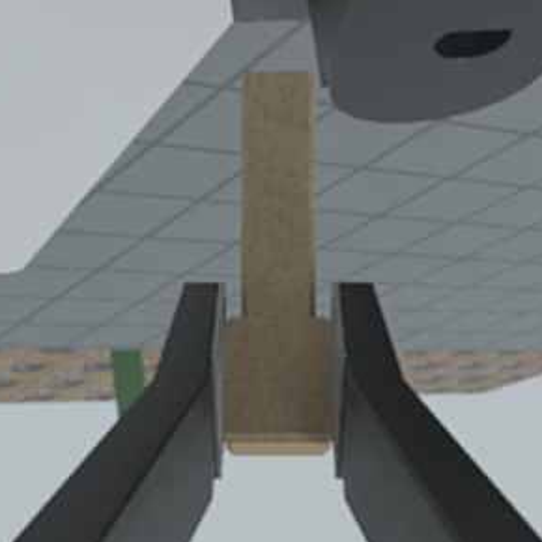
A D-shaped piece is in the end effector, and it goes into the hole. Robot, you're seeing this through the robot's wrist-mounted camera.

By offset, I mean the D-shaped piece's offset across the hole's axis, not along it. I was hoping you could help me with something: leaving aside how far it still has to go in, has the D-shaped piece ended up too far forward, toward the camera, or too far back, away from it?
forward

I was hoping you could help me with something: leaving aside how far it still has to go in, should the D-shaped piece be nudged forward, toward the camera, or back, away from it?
back

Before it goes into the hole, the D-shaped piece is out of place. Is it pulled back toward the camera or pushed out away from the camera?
Pulled back

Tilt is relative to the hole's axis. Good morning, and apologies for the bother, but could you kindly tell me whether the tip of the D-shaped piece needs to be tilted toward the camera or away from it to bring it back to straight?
Toward

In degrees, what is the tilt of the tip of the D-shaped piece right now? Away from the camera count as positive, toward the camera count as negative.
+2°

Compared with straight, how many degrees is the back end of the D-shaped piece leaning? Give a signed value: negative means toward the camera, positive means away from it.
-2°

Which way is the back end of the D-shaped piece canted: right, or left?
It's canted left.

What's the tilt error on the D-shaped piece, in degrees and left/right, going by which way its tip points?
8° right

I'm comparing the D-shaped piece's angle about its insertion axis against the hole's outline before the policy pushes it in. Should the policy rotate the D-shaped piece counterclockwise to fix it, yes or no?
No.

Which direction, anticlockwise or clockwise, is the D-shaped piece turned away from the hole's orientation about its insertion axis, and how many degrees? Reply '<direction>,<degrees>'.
anticlockwise,10

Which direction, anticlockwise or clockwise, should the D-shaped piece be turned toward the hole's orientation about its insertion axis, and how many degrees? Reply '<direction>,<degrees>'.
clockwise,10

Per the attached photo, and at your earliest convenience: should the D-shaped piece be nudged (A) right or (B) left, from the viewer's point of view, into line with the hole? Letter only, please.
A
